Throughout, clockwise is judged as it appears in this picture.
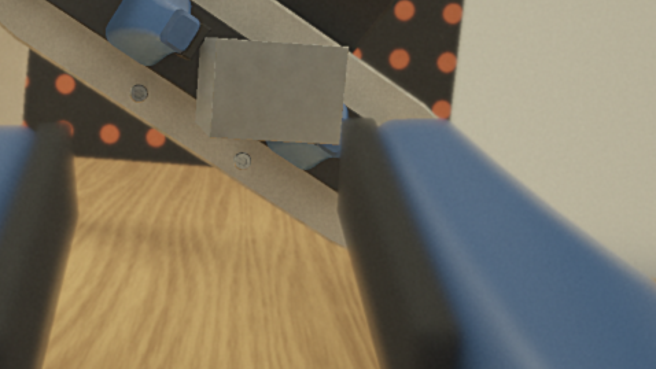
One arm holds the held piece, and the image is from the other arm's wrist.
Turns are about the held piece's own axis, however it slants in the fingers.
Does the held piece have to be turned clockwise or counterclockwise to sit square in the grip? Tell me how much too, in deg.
clockwise, 29.7°
